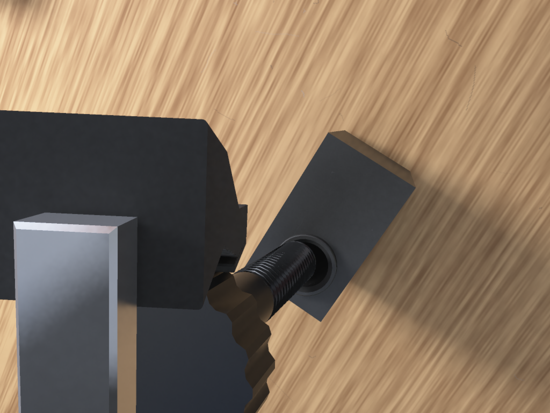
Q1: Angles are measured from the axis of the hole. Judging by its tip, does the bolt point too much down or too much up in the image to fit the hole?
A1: down

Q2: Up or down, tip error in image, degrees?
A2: Down 3°

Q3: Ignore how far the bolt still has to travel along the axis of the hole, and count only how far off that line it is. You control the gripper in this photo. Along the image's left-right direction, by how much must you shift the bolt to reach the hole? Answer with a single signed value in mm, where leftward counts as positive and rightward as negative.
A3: -3.8 mm

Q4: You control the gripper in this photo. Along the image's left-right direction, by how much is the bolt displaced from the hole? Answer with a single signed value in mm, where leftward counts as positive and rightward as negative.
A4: +3.8 mm

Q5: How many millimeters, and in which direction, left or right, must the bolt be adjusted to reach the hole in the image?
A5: 3.8 mm, right

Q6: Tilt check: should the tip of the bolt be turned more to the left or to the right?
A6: left

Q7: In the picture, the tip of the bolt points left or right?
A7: right

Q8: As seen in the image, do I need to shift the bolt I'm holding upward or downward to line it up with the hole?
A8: downward

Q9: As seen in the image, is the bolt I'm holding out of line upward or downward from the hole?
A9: upward
